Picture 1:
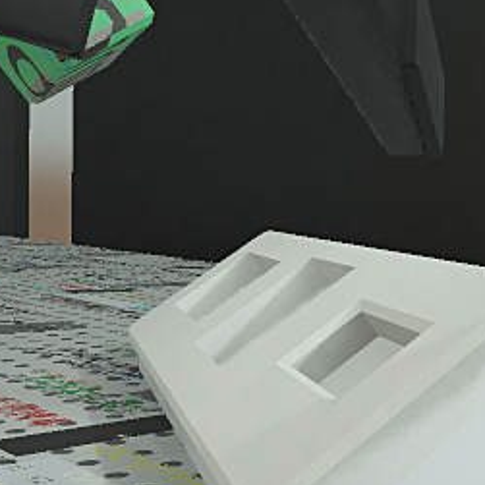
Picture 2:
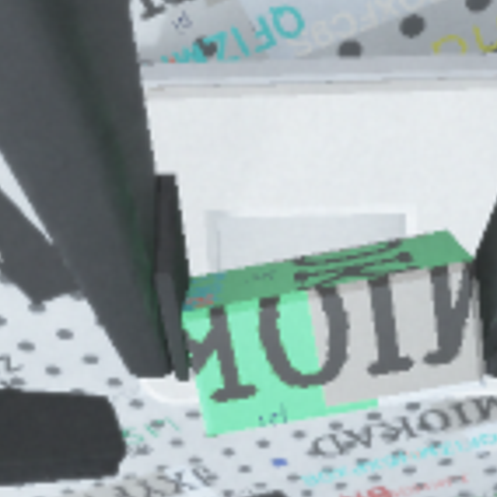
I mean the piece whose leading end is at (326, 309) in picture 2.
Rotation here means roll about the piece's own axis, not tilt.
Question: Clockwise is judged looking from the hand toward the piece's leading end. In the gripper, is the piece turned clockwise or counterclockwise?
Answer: counterclockwise

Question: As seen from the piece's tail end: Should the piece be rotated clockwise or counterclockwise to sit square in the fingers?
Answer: clockwise

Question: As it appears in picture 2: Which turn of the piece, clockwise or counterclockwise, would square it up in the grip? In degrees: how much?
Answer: clockwise, 10 degrees
